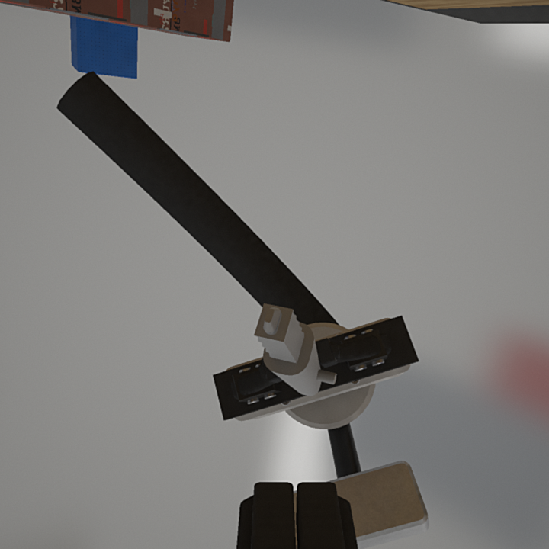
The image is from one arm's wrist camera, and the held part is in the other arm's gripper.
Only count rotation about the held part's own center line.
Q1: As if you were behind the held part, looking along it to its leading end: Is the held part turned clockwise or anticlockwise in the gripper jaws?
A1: Anticlockwise
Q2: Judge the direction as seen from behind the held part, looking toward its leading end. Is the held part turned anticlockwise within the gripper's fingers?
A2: Yes
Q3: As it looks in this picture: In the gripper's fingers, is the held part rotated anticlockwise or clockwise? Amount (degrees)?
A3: Clockwise, 30°
